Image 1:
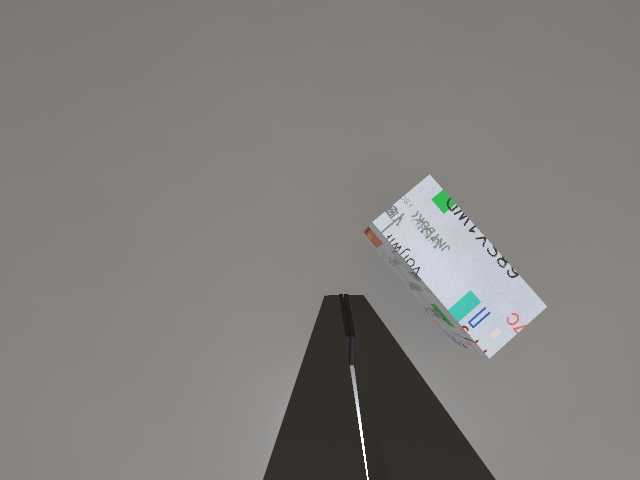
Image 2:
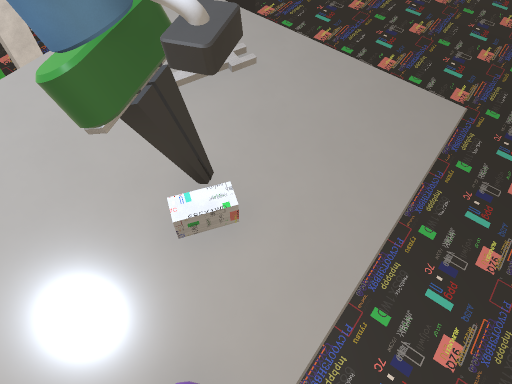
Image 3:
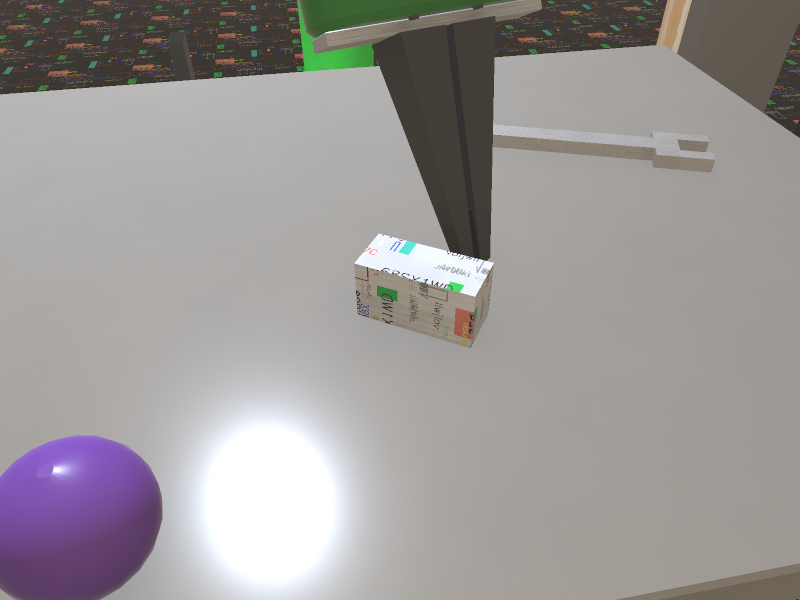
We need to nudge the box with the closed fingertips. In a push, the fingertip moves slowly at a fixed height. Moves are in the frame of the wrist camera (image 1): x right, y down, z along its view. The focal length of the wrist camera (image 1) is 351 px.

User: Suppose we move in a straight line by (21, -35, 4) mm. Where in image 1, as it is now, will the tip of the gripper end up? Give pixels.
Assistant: (392, 220)

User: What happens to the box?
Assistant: It slides, and turns clockwise by about 35° (seen from above).

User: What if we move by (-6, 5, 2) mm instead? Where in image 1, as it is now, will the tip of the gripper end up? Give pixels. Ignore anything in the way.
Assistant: (327, 316)

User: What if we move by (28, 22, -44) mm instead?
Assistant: (452, 409)

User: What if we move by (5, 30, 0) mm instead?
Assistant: (356, 377)
